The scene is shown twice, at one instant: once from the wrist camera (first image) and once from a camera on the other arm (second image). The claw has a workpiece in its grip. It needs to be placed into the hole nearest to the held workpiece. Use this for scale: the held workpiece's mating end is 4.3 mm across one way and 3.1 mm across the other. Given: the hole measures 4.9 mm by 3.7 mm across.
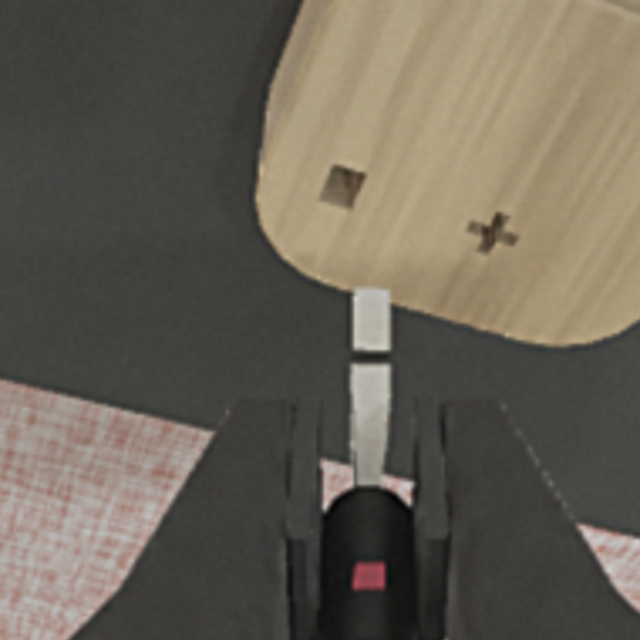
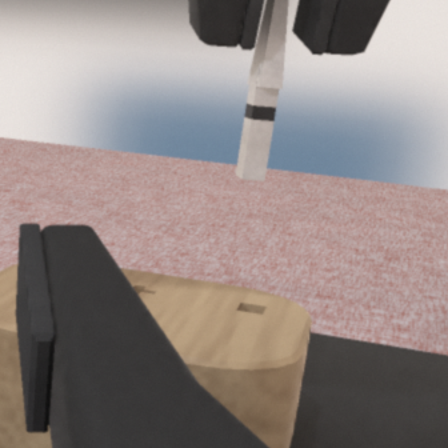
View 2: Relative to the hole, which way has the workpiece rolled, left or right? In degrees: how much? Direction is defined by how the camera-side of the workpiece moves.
Right, 19 deg

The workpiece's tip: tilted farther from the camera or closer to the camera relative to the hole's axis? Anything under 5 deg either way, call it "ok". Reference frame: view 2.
ok
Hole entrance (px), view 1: (342, 187)
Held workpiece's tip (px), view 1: (371, 305)
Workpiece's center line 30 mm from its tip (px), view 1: (367, 571)
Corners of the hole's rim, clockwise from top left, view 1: (333, 163), (367, 173), (351, 210), (317, 200)
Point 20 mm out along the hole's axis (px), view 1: (339, 313)
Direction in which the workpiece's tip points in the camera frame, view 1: [0.01, -0.76, 0.65]
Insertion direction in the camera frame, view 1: [0.00, -0.75, 0.66]
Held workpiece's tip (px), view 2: (249, 178)
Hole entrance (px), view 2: (251, 308)
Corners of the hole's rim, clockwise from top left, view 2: (240, 302), (266, 306), (262, 314), (236, 310)
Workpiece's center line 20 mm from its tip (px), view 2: (272, 30)
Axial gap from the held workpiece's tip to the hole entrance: 18.7 mm
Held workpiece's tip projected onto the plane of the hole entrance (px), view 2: (231, 306)
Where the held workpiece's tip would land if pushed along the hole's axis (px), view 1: (370, 189)

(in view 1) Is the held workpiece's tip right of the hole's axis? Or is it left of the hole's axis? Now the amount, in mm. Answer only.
Right, 2.9 mm
